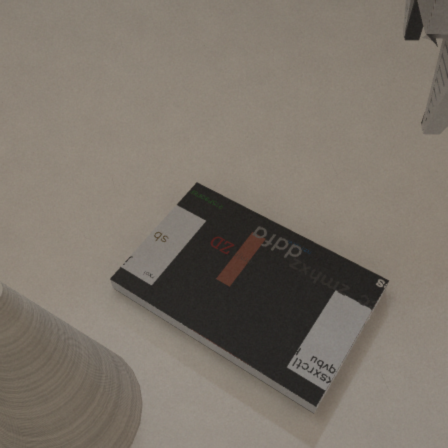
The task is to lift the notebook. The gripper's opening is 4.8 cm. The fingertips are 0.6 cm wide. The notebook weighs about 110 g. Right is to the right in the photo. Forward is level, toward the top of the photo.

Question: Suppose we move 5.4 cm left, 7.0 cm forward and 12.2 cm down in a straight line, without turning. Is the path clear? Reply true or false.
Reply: true
